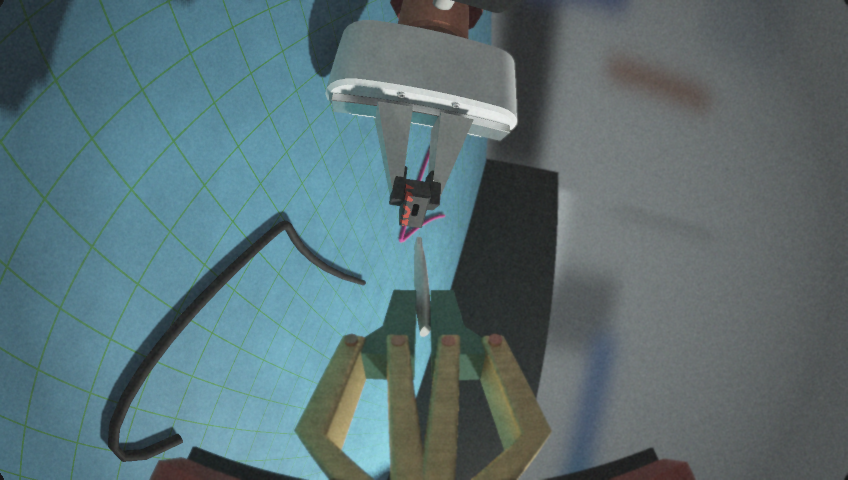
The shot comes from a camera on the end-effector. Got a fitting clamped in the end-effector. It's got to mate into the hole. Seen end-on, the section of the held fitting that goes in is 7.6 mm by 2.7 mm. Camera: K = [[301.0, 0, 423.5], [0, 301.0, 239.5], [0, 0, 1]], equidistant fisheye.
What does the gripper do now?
It's lined up and straight, so guide it straight in.
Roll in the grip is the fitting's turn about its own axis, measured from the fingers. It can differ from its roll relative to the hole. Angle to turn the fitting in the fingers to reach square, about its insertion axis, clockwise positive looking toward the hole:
-13°
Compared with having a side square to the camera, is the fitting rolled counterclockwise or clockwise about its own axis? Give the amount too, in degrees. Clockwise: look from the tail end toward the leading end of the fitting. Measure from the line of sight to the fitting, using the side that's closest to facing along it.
15° clockwise
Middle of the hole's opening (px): (415, 210)
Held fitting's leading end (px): (417, 242)
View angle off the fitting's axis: 44°
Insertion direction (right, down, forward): [-0.07, -0.68, 0.73]
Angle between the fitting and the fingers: 18°
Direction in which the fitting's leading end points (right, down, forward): [-0.07, -0.68, 0.73]
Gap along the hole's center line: 2.6 cm
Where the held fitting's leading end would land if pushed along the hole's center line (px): (415, 210)
